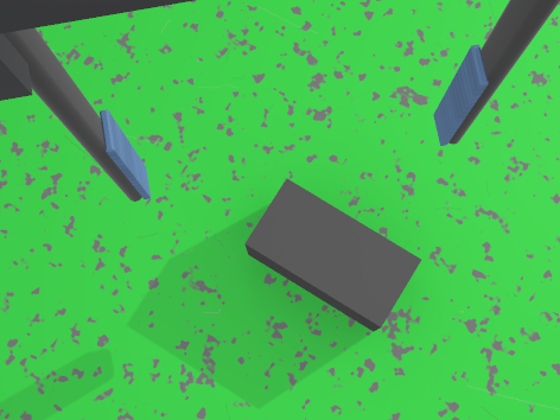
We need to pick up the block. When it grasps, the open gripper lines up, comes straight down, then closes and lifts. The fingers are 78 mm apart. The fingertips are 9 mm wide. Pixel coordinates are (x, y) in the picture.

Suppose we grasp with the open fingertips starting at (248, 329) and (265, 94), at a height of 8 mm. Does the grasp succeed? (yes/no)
no
